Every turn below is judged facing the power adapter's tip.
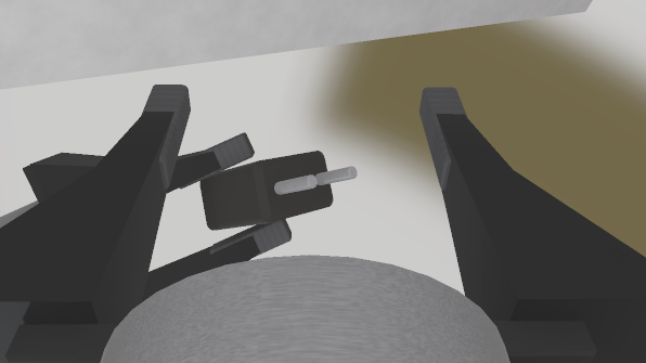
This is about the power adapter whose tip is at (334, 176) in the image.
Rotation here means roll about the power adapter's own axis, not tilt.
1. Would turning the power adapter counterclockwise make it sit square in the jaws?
Yes
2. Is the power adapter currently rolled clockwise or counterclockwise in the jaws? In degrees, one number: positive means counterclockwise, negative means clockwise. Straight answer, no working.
-17
